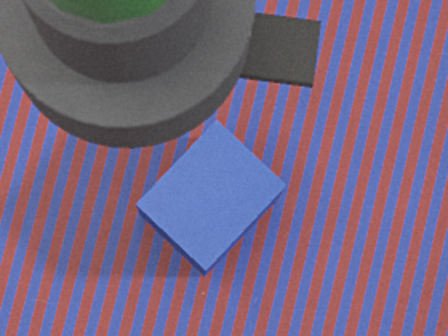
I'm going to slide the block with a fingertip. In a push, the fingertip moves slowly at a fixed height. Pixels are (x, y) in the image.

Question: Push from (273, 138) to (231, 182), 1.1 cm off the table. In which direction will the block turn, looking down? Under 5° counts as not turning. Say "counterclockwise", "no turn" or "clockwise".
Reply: no turn
